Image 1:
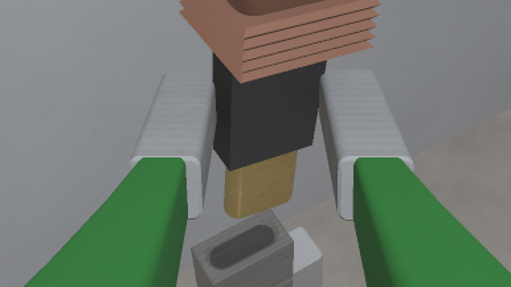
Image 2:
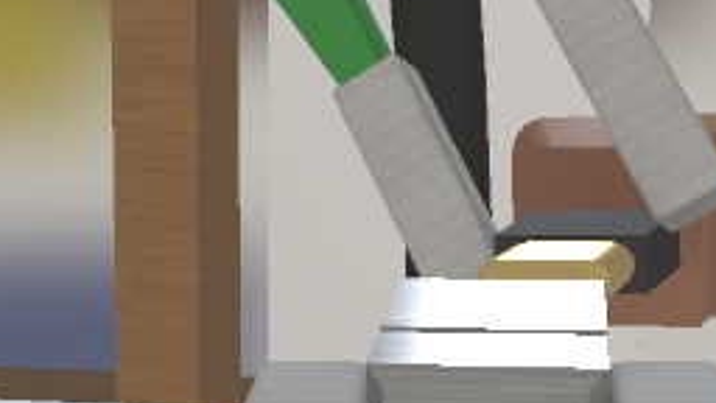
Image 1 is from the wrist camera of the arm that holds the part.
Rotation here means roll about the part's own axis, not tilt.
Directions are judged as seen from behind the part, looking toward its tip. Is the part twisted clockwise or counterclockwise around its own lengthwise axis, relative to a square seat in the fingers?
counterclockwise
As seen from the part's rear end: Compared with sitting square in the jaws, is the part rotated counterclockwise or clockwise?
counterclockwise
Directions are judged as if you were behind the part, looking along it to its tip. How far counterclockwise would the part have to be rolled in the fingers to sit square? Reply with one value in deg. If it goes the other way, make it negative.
-29
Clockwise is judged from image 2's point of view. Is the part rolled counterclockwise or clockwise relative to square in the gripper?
clockwise
